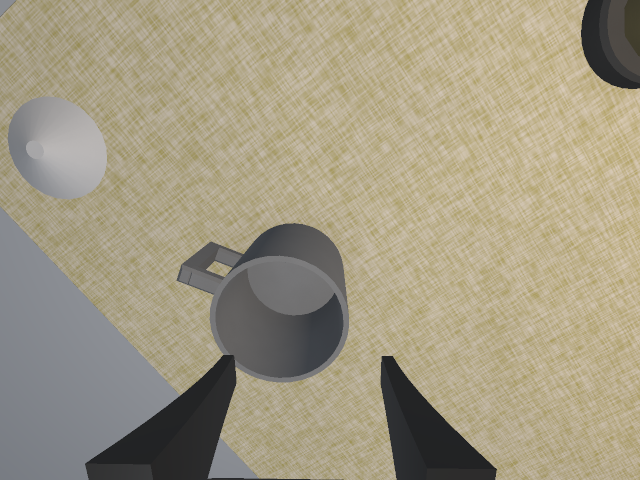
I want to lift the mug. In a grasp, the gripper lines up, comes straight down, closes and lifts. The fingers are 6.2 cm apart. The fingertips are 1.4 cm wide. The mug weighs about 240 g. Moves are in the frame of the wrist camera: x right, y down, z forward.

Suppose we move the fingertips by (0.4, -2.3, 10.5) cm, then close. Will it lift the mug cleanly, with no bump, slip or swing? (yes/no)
yes

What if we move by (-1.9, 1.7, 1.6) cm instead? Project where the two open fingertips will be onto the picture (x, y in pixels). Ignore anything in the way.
(203, 391) and (333, 391)

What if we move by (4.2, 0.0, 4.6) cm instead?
(330, 337) and (441, 338)

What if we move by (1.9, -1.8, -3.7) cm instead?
(267, 354) and (463, 355)
